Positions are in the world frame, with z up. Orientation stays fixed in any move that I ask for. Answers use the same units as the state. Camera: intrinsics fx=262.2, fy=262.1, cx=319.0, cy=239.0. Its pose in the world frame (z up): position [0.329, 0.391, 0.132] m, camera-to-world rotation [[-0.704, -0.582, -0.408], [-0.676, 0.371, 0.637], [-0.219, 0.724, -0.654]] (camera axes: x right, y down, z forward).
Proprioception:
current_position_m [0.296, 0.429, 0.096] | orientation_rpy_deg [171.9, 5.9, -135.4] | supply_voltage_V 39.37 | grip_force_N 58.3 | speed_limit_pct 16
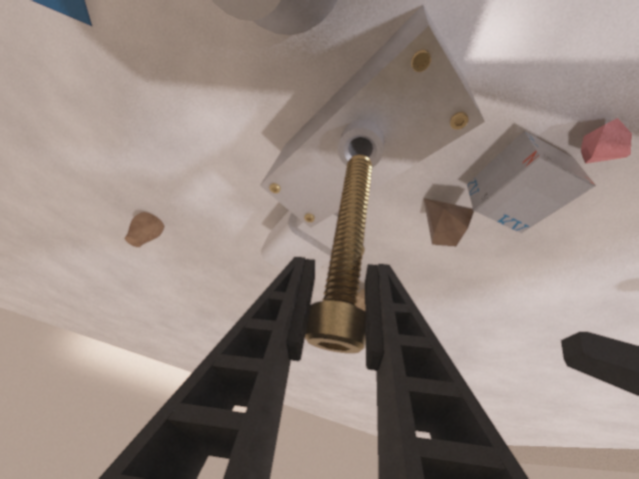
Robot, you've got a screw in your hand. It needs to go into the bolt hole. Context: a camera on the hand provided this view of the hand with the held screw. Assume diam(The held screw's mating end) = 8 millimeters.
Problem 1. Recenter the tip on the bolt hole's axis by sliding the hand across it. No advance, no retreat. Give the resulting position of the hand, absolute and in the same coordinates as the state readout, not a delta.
[0.295, 0.431, 0.096]
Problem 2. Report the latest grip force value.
58.3 N
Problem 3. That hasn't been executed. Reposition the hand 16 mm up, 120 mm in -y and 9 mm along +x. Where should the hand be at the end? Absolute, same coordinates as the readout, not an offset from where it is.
[0.305, 0.309, 0.112]
